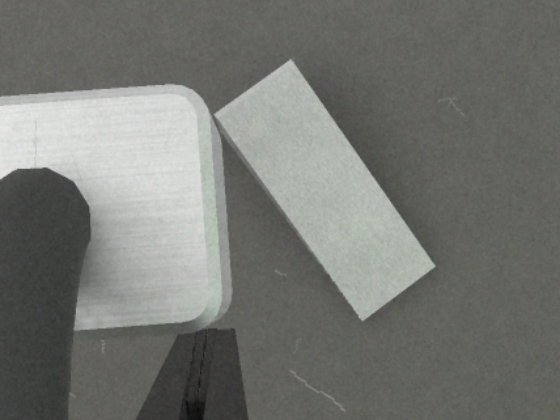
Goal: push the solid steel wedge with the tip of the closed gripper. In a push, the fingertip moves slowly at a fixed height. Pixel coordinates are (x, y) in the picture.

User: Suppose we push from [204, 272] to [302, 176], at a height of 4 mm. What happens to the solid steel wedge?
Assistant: It slides along with almost no turn.
